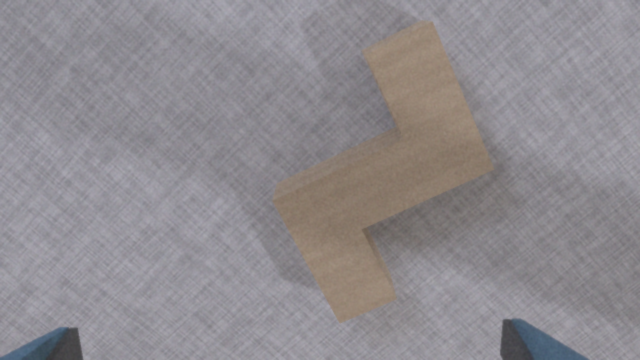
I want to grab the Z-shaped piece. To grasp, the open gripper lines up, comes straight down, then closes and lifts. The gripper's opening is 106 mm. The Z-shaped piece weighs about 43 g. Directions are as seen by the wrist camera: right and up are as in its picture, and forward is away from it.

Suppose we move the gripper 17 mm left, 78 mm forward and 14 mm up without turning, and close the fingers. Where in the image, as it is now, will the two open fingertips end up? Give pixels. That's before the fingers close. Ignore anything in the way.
[123, 249] and [392, 243]

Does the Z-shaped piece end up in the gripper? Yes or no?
Yes
